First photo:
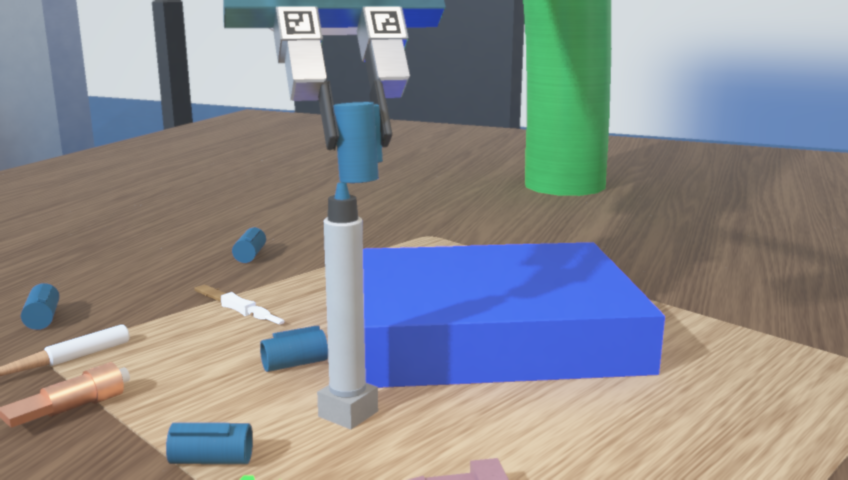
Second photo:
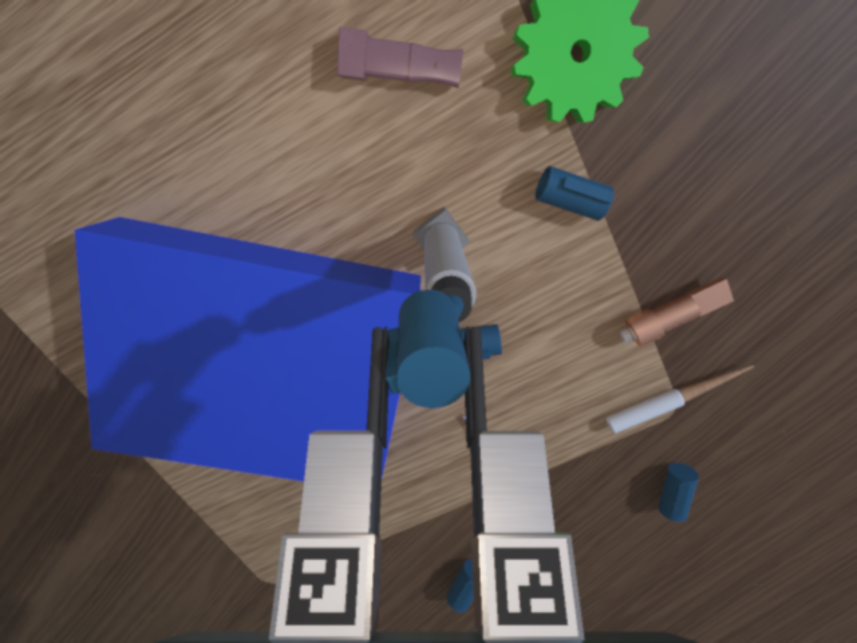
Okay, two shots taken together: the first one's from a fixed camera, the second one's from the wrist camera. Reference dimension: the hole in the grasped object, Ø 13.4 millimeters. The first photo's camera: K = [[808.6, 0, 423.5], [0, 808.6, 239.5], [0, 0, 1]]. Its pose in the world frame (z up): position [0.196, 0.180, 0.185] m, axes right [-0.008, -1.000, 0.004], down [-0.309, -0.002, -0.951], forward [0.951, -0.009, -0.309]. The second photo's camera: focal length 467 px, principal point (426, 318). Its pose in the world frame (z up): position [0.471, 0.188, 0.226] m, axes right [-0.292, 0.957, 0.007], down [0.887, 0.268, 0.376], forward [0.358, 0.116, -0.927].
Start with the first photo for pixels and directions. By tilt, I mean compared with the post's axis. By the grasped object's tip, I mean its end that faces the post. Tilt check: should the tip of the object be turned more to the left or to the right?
left
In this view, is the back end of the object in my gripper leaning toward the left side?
Yes
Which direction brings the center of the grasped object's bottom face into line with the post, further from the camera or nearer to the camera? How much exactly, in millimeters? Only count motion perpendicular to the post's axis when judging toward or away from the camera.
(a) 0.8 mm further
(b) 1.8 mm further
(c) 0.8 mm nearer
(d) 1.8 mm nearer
d
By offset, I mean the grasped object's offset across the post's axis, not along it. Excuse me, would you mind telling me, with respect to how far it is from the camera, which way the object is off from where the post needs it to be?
Too far from the camera
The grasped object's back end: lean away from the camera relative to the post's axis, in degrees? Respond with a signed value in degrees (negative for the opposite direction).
4
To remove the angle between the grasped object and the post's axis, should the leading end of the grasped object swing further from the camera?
Yes
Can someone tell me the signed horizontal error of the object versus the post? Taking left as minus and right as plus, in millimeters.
+7.0 mm
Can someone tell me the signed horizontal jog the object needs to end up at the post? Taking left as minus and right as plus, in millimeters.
-7.0 mm
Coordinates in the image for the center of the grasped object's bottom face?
(359, 179)
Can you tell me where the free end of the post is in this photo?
(342, 183)
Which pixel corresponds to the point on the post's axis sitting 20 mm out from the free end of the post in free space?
(340, 134)
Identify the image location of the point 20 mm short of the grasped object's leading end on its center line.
(355, 130)
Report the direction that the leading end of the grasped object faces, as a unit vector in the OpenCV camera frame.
[0.05, 0.97, 0.24]
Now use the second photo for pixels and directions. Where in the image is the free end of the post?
(453, 313)
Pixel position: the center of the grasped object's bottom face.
(427, 315)
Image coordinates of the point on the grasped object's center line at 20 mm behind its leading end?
(431, 353)
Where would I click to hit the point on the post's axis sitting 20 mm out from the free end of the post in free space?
(458, 344)
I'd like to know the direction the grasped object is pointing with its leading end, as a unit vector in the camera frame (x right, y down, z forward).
[-0.04, -0.45, 0.89]
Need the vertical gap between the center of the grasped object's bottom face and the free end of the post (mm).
0.9 mm
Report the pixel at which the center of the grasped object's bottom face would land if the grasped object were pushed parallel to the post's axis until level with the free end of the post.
(427, 314)
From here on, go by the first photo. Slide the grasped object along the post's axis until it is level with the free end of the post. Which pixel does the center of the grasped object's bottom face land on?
(359, 181)
